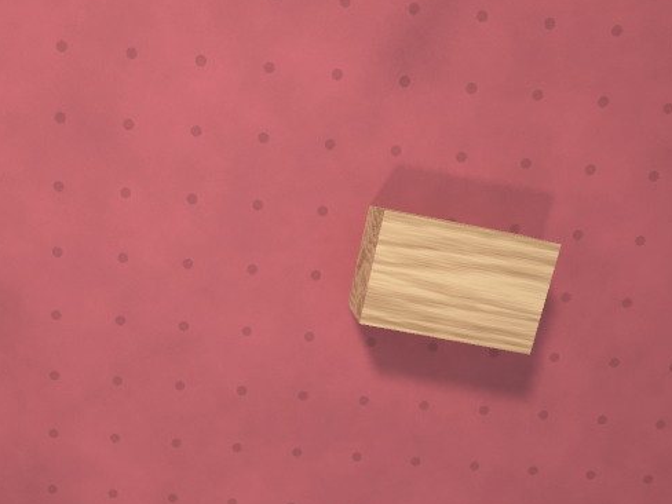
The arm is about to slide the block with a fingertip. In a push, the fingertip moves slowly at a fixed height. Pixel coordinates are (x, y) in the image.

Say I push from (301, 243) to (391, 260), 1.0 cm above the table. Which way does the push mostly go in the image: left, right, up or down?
right

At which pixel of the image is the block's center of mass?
(446, 276)

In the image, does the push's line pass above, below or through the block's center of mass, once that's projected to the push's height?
Through it

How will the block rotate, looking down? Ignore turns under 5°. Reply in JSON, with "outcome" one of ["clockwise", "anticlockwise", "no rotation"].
{"outcome": "no rotation"}
